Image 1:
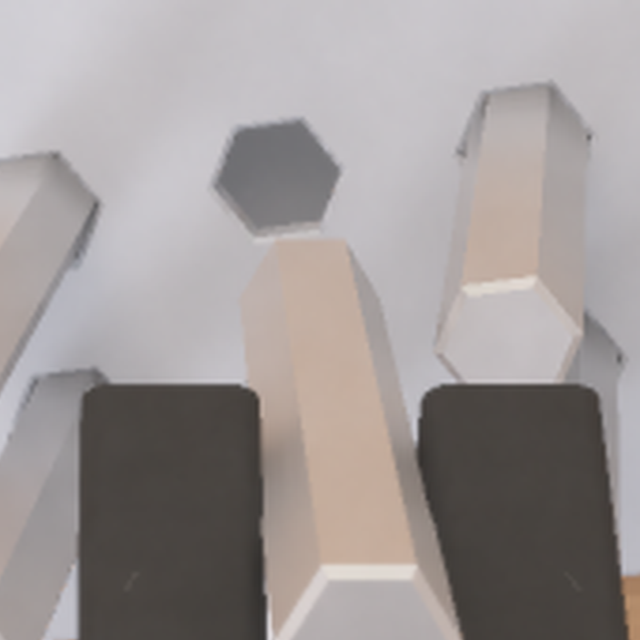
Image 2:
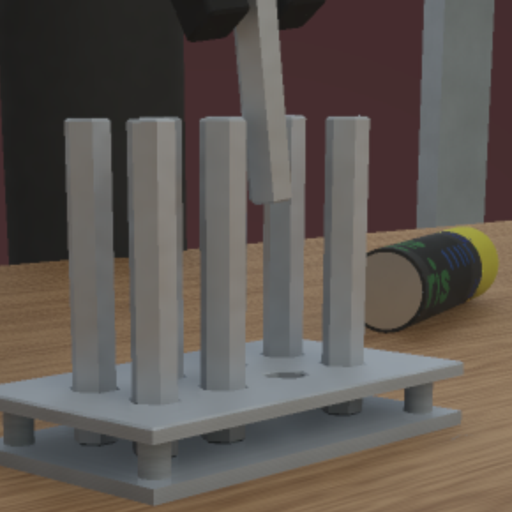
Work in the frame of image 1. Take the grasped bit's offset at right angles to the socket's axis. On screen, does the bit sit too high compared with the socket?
Yes
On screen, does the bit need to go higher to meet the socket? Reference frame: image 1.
No
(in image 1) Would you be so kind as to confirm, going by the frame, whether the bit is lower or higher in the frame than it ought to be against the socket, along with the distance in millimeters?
Higher, 1.0 mm
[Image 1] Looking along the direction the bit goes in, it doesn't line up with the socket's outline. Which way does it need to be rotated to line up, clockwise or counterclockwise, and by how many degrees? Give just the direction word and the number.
counterclockwise 10
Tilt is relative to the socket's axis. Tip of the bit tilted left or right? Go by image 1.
Left
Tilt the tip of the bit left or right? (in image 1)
Right
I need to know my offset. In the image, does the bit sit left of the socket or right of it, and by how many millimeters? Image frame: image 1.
Right of it, 4.2 mm
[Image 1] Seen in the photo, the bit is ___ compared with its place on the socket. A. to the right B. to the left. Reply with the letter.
A
